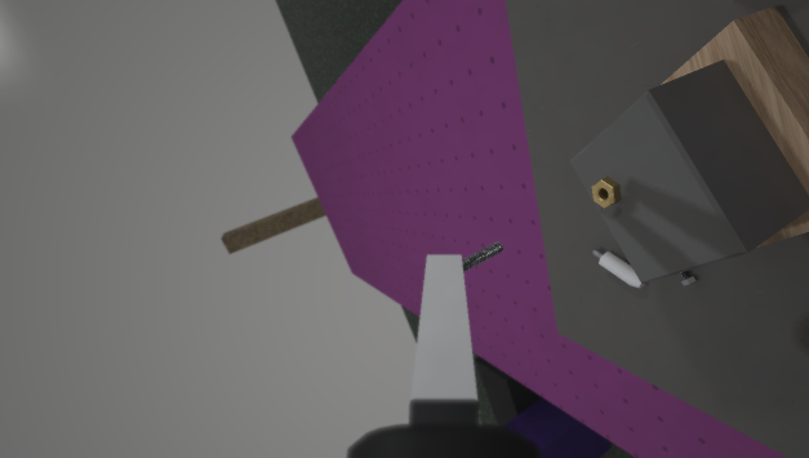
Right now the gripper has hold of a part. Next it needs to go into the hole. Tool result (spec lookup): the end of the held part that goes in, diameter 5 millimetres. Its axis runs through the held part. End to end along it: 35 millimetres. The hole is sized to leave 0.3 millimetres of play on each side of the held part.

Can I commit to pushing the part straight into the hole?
Yes. It's lined up and straight, so guide it straight in.
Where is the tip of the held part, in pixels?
[500, 246]
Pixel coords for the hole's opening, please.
[602, 194]
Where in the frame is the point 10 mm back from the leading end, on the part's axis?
[481, 256]
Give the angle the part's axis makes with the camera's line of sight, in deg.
60.0
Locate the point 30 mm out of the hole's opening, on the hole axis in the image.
[555, 218]
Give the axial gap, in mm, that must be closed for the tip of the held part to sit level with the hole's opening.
62 mm
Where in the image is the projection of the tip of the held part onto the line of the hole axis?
[500, 247]
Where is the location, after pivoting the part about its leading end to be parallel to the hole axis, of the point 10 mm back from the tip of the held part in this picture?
[481, 256]
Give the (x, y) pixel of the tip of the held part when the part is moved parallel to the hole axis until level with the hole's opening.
[602, 194]
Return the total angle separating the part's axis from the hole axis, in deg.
0.6
